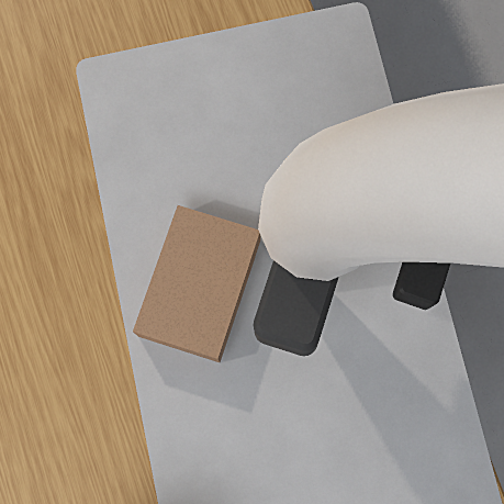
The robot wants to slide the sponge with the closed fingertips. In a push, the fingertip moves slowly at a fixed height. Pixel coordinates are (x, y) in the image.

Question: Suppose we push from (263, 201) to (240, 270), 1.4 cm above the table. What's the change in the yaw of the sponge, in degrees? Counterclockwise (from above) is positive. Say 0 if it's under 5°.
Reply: -14
